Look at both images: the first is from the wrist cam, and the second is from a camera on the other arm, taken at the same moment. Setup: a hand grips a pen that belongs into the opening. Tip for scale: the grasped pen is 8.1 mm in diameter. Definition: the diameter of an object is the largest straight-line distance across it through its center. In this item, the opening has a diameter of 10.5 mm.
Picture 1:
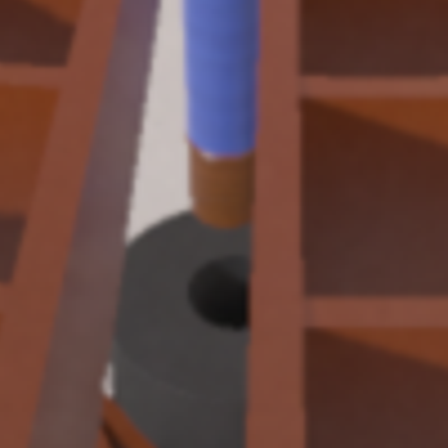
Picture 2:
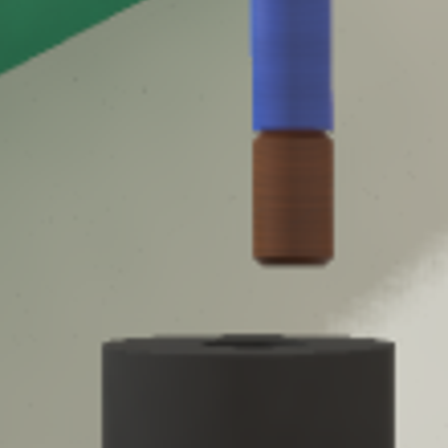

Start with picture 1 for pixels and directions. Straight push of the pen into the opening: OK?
No. Shift the pen 1.0 mm right and 6.9 mm to the near side. Then guide it straight in.
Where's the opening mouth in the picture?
(236, 292)
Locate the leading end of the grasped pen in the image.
(227, 205)
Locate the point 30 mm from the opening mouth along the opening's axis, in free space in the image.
(238, 118)
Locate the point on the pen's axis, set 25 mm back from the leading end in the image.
(224, 51)
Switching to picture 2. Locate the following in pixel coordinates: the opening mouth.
(255, 343)
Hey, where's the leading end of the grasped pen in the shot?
(293, 267)
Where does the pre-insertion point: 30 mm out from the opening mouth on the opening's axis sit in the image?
(255, 28)
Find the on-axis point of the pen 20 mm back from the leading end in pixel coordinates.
(292, 65)
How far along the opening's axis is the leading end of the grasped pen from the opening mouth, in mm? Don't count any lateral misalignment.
7.2 mm
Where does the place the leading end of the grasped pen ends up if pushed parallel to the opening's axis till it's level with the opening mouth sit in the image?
(294, 339)
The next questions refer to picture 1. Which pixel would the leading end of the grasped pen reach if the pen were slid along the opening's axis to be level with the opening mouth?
(227, 243)
